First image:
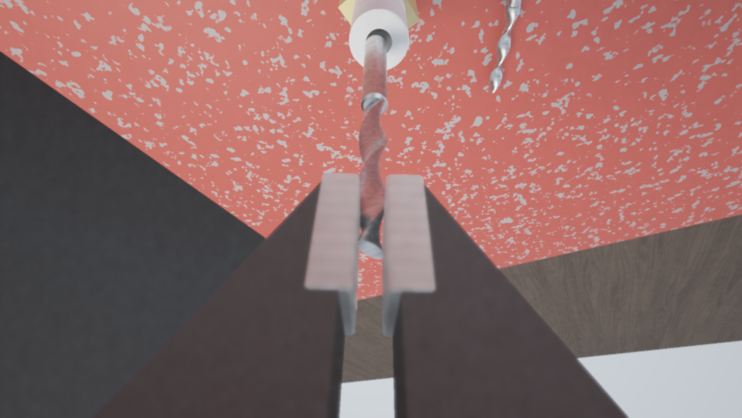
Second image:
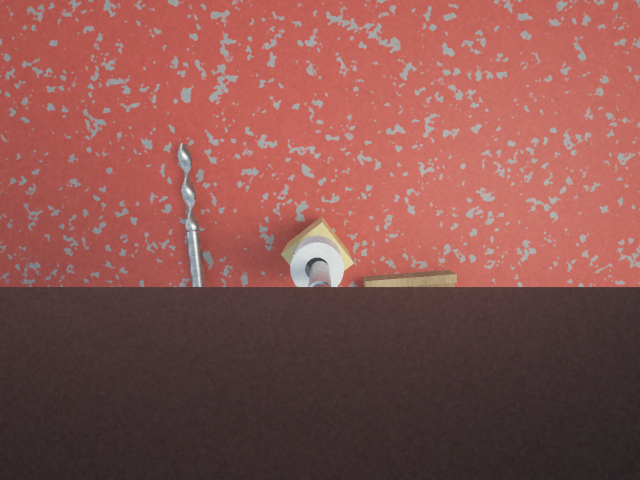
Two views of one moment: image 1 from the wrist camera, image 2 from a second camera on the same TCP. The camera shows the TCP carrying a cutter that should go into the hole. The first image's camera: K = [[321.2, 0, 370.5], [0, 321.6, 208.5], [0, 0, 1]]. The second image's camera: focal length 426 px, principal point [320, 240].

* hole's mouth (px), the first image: [378, 42]
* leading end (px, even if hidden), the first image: [375, 45]
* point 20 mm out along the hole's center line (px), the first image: [378, 67]
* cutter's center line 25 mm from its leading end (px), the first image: [374, 78]
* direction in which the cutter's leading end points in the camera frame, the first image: [0.02, -0.77, 0.64]
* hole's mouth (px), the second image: [317, 269]
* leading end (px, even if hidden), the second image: [319, 270]
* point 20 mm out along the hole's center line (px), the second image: [316, 278]
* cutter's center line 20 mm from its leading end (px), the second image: [319, 279]
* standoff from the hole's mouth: 2 mm
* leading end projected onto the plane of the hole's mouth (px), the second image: [319, 269]
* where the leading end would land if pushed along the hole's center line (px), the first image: [375, 42]
